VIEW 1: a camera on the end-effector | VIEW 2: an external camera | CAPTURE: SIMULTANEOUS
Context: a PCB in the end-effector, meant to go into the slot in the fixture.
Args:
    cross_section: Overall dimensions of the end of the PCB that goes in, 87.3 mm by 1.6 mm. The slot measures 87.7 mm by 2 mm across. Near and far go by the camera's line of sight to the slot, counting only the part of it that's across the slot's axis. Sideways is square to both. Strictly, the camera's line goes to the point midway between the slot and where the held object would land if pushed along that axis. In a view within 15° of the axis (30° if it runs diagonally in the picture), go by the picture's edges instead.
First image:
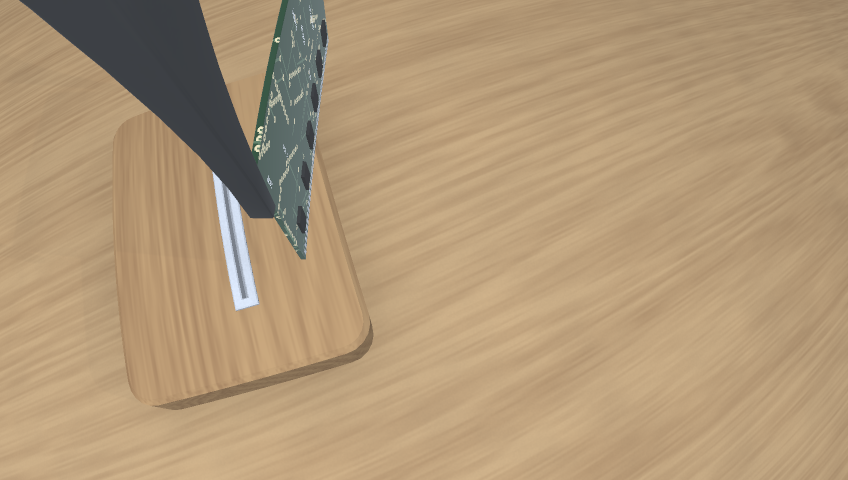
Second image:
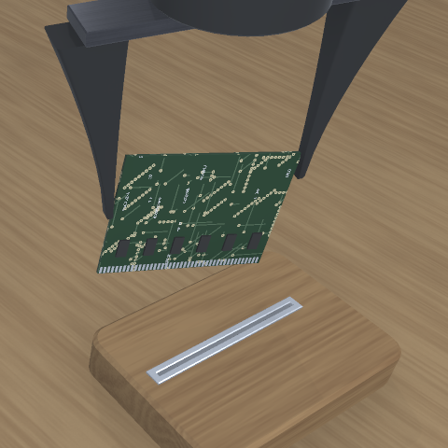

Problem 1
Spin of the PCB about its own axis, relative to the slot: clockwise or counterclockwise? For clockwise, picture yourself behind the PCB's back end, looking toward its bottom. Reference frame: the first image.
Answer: clockwise
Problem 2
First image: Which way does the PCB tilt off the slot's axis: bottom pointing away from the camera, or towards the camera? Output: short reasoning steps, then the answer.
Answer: If it were straight, the PCB would be seen about 37° from end-on
It's seen about 30° from end-on
Its back end leans 37 - 30 = 7° towards the camera, so its bottom points away from the camera
Final answer: away
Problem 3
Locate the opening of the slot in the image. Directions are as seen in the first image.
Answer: [225, 188]
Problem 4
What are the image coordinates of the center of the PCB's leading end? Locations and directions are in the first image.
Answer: [314, 136]
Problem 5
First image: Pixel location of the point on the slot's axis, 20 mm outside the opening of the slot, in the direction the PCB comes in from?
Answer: [207, 159]
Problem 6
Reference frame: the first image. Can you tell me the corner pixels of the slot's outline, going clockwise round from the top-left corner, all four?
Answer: [212, 106], [216, 105], [246, 292], [241, 293]
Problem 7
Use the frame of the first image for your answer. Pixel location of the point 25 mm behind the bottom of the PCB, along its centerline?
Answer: [304, 96]
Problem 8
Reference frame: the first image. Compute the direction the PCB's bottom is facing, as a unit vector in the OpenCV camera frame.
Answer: [-0.08, 0.29, 0.95]
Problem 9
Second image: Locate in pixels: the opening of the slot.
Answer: [228, 336]
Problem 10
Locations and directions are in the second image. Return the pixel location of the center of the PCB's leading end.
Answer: [180, 267]
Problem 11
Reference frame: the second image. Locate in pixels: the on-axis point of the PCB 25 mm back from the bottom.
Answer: [193, 225]
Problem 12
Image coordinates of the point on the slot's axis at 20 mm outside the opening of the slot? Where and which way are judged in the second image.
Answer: [237, 306]
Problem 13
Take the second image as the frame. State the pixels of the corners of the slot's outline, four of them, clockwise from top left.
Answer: [159, 371], [288, 303], [291, 305], [162, 373]
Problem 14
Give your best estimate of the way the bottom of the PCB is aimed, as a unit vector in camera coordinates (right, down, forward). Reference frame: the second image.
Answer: [-0.15, 0.79, 0.60]
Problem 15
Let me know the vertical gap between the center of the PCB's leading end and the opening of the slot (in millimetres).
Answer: 14.9
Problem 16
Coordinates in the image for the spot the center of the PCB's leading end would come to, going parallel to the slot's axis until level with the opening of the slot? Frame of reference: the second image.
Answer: [174, 289]
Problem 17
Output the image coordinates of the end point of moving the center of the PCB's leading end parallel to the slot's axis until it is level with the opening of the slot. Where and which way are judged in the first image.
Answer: [320, 159]
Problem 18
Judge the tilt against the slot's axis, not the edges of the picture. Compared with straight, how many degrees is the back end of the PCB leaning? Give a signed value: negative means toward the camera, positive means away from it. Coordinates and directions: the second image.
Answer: +5°
